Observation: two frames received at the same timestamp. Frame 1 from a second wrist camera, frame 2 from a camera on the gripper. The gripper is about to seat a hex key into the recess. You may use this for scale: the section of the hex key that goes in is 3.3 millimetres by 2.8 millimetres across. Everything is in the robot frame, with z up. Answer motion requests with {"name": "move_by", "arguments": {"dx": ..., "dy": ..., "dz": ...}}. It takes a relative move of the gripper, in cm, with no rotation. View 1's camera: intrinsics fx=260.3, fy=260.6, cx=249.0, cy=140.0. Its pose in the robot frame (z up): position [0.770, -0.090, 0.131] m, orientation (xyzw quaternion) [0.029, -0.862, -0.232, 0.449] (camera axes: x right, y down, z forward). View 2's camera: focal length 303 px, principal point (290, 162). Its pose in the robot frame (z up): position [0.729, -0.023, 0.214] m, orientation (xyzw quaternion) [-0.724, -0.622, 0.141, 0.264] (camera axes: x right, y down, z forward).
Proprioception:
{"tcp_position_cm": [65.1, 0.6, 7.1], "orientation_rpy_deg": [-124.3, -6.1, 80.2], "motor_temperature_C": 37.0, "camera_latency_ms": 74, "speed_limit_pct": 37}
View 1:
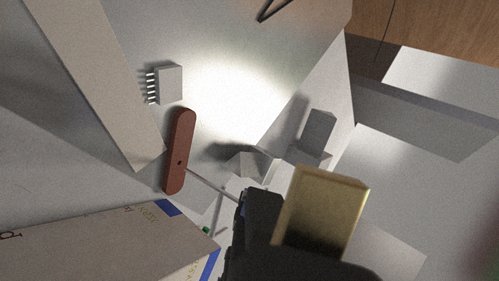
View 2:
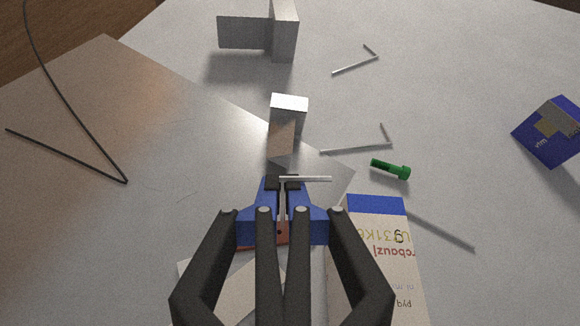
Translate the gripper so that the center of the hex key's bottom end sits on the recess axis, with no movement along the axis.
{"name": "move_by", "arguments": {"dx": 0.0, "dy": -0.2, "dz": 0.0}}
